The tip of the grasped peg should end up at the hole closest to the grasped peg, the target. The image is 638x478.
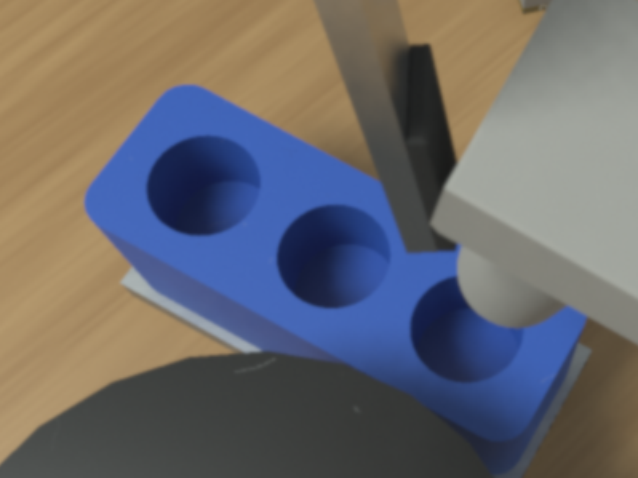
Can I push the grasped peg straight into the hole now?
Not yet. Swing the grasped peg's tail end 8 deg to the left and 9 deg away from the viewer, pivoting on its leading end. Shift the grasped peg 9.3 mm to the left and 7.1 mm away from the viewer. Then slide it straight in.
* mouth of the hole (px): [467, 327]
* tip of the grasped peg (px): [515, 269]
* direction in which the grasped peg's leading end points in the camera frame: [-0.22, 0.15, 0.96]
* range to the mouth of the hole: 23.5 cm
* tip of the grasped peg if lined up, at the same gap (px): [465, 230]
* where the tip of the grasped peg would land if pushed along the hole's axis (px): [505, 358]
